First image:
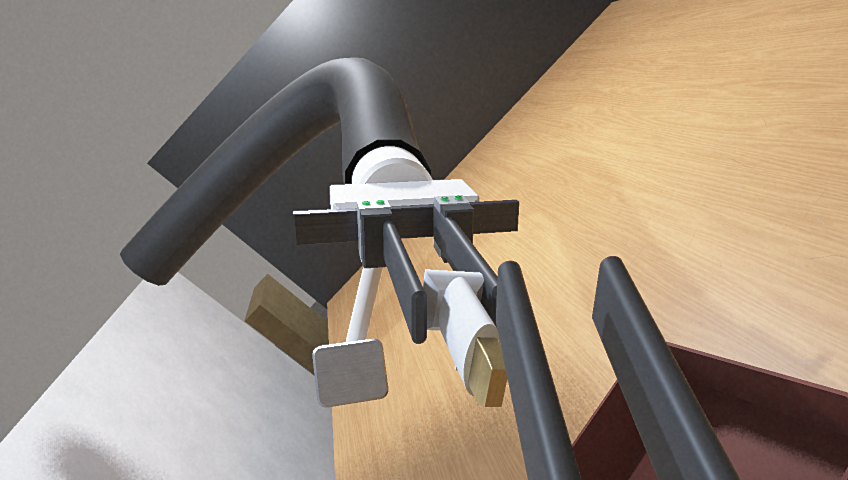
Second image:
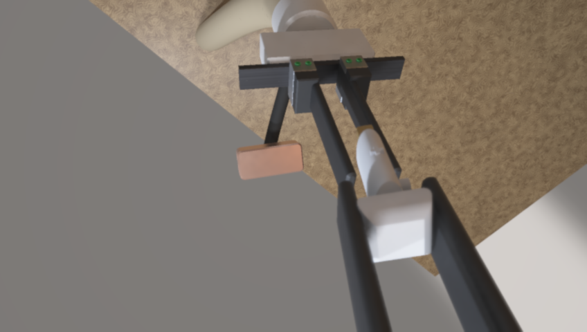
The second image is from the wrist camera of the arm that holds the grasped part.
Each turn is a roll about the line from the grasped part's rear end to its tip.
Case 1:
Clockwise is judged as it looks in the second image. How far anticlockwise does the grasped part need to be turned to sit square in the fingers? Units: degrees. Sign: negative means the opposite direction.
-8
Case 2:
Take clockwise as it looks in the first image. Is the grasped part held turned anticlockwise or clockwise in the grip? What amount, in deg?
8° clockwise
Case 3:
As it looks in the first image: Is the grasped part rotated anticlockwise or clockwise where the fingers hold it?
Clockwise
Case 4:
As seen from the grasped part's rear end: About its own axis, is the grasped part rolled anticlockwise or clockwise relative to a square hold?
Anticlockwise
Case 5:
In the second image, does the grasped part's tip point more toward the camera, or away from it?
Away
